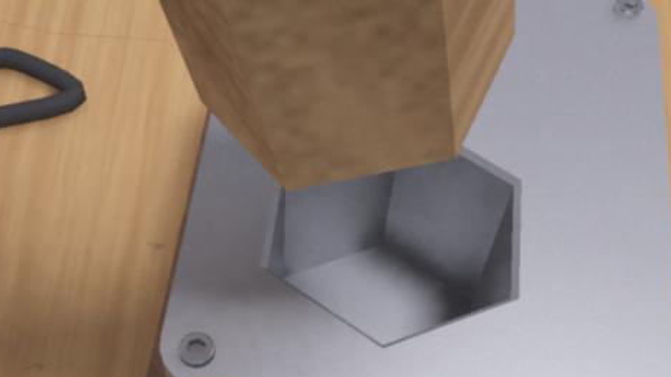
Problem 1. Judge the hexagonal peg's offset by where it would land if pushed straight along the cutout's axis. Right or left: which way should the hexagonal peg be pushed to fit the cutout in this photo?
It should be pushed to the right.
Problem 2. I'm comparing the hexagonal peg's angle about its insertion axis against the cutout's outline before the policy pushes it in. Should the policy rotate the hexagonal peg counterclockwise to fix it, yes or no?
Yes.
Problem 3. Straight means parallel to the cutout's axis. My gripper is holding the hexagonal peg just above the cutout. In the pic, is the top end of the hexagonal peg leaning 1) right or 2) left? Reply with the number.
2
